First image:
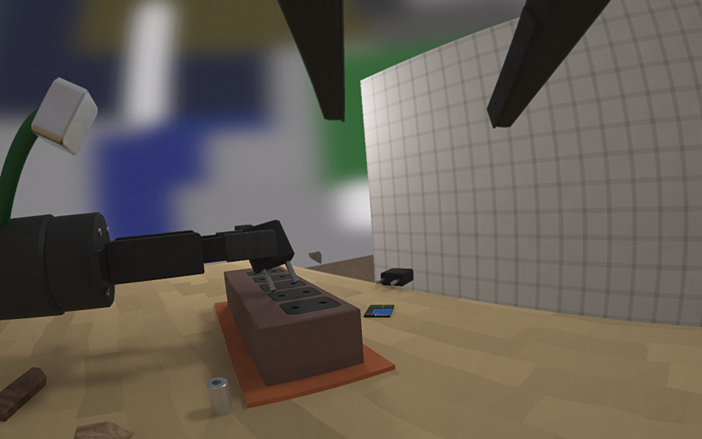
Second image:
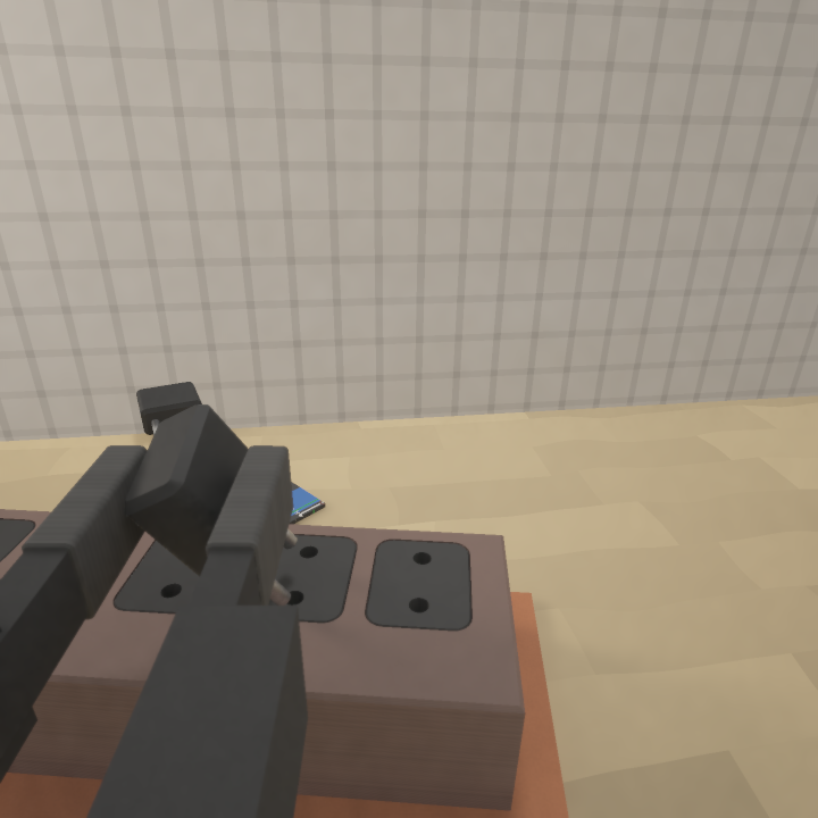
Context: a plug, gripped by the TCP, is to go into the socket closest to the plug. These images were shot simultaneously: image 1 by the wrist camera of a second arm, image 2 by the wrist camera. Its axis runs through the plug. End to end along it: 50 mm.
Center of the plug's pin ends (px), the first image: (285, 286)

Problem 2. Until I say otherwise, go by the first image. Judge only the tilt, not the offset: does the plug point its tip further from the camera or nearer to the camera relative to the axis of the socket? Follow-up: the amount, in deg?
Nearer, 24°

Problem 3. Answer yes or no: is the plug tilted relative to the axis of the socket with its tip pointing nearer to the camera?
Yes

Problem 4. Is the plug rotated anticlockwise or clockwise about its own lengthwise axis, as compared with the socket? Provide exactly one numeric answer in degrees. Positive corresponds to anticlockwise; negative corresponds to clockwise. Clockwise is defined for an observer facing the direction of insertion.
+5
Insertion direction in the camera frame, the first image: [0.07, 1.00, 0.05]
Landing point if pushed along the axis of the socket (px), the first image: (286, 294)
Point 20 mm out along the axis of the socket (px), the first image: (291, 267)
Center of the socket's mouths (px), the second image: (301, 573)
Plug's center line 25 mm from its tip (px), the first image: (271, 256)
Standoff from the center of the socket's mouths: 5.8 mm
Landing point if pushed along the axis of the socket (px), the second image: (289, 586)
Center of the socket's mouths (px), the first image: (293, 293)

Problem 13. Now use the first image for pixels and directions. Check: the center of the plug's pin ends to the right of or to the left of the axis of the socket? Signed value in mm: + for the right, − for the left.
-5.8

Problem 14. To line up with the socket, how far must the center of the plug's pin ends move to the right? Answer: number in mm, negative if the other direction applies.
+5.8
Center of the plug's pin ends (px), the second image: (288, 570)
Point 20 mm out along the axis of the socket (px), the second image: (296, 516)
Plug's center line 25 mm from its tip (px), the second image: (232, 516)
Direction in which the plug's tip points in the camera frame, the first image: [0.45, 0.85, -0.27]

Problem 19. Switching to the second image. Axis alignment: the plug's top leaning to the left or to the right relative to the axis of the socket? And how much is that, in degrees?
Left, 30°

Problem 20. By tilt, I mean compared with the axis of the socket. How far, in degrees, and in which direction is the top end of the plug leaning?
30° to the left

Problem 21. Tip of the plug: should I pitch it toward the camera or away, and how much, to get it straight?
Toward, 5°

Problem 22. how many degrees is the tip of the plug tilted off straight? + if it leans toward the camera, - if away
-5°
